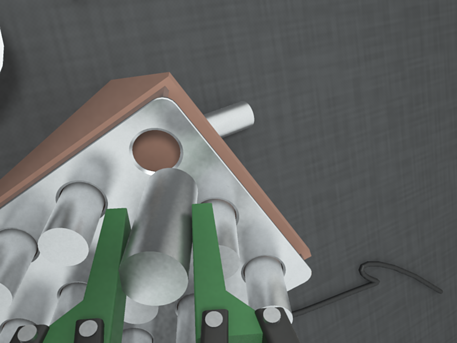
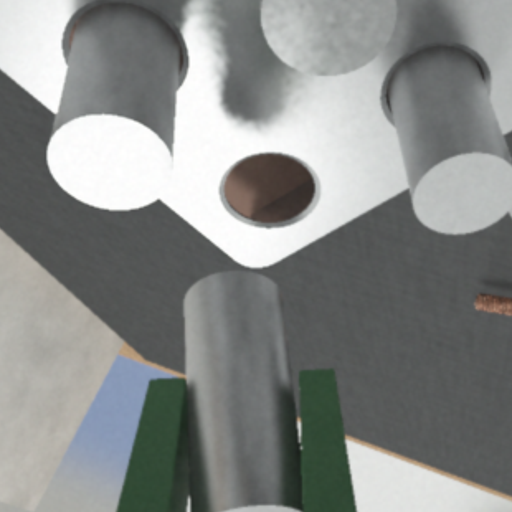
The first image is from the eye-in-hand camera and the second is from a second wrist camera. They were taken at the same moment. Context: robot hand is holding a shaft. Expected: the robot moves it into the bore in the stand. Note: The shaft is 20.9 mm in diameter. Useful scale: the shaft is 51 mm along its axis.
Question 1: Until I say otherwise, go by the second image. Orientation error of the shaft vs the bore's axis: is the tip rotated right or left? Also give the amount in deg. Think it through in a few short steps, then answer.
Tip at [233, 302]
30 mm back along its center line: [243, 424]
If it were straight, that would be at [235, 421]
The difference has a component of 7.7 px right
At about 5.29 px/mm, that's 7.7 / 5.29 = 1.5 mm
Its rear end leans asin(1.5 / 30) = 3° that way, so its tip points left
Final answer: 3 deg left

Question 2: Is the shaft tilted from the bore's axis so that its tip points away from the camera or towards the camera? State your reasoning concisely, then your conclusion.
If it were straight, the shaft would be seen about 49° from end-on
It's seen about 52° from end-on
Its rear end leans 52 - 49 = 3° away from the camera, so its tip points towards the camera
Final answer: towards

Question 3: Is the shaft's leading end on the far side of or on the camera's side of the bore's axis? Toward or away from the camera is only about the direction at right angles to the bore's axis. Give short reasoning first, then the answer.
The second image: tip at [233, 302], bore at [270, 192]
The first image: tip at [171, 191], bore at [156, 152]
Let g be the gap along the axis, d the offset away from the second image's camera, and s the offset to the right in the second image
s ≈ -9.0 mm
In the second image it looks 23.0 mm out along the axis: 0.66 g + 0.75 d + 0.03 s = 23.0
In the first image it looks 13.9 mm out along the axis: 0.48 g - 0.86 d + 0.16 s = 13.9
Solving: g = 34.0 mm, d = 1.1 mm
Final answer: far side
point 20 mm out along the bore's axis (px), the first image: [152, 174]
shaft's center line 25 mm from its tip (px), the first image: [163, 227]
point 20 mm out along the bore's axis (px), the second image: [273, 251]
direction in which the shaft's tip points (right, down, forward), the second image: [-0.16, -0.79, 0.59]
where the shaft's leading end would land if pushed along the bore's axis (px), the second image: [232, 195]
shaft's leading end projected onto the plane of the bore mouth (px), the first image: [175, 151]

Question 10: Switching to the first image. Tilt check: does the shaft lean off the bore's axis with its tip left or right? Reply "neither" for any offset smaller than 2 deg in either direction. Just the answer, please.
right

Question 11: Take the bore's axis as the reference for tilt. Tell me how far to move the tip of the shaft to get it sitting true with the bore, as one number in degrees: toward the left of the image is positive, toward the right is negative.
3°
